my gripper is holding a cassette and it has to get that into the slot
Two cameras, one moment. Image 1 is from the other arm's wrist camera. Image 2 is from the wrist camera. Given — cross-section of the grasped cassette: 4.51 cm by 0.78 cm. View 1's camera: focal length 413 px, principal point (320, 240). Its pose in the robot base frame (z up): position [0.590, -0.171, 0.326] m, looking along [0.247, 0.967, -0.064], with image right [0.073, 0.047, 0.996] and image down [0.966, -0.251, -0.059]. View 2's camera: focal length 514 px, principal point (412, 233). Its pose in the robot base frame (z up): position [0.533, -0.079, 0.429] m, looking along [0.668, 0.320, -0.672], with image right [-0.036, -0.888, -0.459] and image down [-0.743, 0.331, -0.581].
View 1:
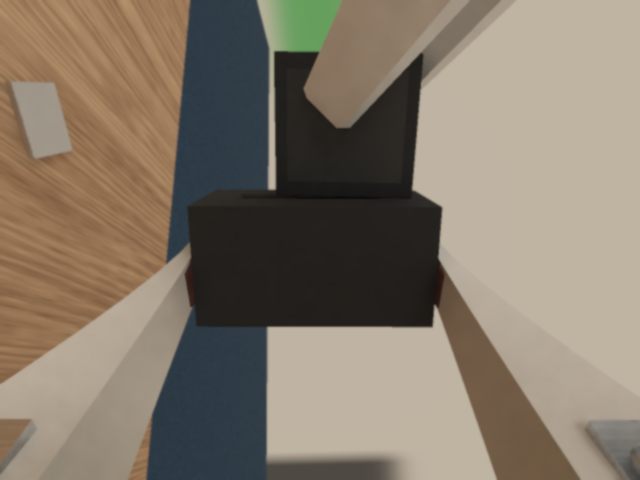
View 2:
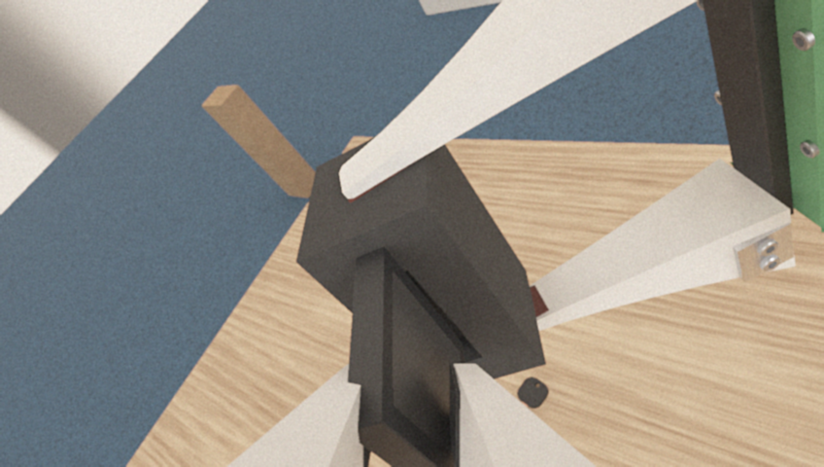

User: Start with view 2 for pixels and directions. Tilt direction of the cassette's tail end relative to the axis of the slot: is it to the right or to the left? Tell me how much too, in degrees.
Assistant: 2 degrees right
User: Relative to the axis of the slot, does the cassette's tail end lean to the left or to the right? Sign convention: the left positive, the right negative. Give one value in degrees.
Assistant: -2
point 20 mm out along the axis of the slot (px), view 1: (307, 136)
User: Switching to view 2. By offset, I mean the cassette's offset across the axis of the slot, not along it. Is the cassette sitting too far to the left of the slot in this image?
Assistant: Yes
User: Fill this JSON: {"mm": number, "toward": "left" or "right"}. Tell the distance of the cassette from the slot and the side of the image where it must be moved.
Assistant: {"mm": 5.6, "toward": "right"}
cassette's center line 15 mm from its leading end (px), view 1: (344, 150)
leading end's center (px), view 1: (343, 194)
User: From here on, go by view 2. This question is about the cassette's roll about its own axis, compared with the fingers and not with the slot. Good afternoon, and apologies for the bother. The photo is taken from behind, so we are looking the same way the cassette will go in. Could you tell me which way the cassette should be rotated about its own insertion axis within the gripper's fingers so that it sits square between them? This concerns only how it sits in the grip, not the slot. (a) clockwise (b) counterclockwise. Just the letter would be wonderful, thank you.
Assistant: a
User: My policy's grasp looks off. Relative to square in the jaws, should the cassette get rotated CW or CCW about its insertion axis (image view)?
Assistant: CW
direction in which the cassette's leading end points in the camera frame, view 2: [-0.03, -0.67, 0.74]
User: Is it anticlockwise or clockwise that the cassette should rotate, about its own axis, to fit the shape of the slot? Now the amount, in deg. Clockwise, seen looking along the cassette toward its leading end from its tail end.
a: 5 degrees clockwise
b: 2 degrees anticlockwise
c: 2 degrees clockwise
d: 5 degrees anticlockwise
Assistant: b
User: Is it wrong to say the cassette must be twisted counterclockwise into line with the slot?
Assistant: No
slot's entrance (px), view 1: (308, 196)
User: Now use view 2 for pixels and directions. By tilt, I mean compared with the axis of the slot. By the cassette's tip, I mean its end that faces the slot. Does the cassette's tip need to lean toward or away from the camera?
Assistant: It needs to lean toward the camera.
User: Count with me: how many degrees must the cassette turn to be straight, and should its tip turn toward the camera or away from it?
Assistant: 2 degrees, toward the camera.
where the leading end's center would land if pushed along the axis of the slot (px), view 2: (414, 302)
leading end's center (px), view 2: (414, 304)
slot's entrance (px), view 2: (435, 325)
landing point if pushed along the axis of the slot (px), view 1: (343, 196)
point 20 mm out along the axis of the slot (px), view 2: (437, 390)
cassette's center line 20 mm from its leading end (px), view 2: (417, 369)
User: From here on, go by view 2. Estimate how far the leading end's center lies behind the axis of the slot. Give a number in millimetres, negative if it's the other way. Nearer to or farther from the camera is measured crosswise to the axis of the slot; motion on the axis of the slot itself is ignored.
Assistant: -10.6
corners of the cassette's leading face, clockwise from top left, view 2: (356, 257), (384, 245), (462, 343), (438, 351)
